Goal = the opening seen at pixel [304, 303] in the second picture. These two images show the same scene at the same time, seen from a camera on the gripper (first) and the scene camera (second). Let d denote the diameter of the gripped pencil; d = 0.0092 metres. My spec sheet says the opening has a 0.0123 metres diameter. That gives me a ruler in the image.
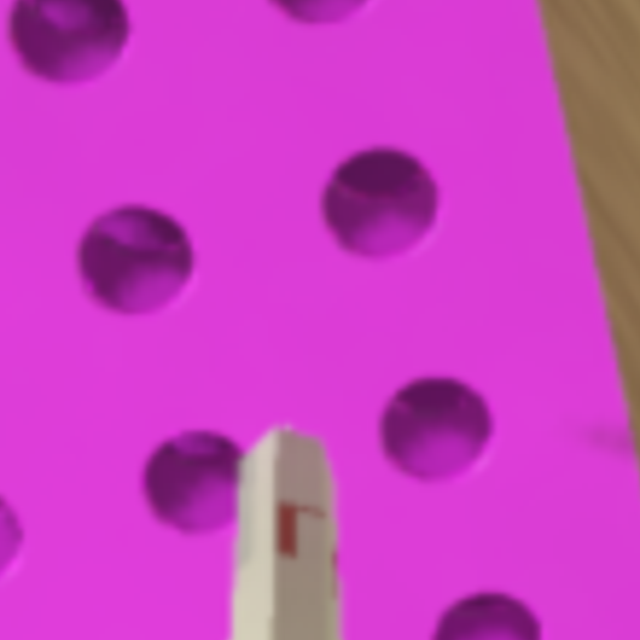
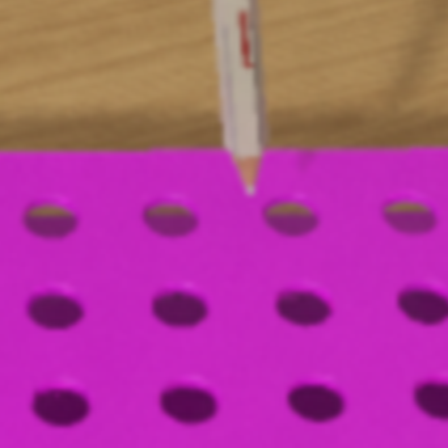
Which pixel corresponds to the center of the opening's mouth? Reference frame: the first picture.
(199, 484)
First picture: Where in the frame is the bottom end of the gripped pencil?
(288, 433)
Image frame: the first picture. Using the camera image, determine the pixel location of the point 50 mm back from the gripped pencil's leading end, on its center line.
(287, 584)
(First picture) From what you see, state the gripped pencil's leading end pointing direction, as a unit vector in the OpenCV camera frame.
[0.00, -0.43, 0.90]
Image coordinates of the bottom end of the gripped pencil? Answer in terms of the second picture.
(250, 193)
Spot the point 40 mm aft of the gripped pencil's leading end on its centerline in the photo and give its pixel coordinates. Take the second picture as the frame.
(239, 53)
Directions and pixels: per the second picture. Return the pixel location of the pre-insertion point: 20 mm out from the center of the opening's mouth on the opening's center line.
(312, 238)
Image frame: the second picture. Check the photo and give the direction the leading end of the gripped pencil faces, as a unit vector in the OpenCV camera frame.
[0.06, 0.78, 0.62]
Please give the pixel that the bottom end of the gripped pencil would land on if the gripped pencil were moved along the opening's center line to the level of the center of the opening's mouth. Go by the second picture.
(243, 261)
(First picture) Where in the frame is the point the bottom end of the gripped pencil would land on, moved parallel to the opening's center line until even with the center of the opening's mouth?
(287, 359)
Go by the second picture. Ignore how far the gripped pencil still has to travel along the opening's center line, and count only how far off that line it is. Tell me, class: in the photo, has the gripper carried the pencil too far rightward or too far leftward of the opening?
It has carried it too far leftward.
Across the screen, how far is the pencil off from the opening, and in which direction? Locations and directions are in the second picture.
14 mm to the left
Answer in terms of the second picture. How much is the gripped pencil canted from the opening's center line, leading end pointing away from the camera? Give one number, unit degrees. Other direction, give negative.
0
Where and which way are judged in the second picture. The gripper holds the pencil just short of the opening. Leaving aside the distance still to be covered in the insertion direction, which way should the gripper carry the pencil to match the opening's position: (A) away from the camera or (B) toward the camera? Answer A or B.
B
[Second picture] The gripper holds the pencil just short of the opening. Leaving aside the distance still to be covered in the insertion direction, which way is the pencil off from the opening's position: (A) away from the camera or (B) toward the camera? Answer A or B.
A
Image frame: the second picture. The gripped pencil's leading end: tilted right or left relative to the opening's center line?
Right
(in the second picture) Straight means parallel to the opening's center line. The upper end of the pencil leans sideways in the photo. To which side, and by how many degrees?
Left, 8°
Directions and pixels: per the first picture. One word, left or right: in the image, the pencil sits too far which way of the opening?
right
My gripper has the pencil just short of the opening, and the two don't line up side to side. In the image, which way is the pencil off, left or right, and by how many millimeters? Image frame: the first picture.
Right, 9 mm
